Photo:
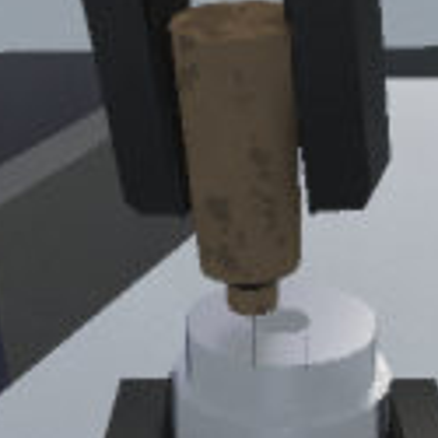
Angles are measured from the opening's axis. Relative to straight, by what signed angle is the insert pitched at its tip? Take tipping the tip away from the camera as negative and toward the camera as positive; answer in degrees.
-9°

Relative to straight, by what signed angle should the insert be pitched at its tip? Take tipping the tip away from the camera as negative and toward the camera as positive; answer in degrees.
+9°

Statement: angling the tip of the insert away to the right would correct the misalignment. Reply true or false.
false

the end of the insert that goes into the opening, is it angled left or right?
right

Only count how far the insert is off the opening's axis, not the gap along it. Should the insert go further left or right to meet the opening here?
right

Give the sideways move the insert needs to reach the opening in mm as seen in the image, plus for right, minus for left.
+2.9 mm
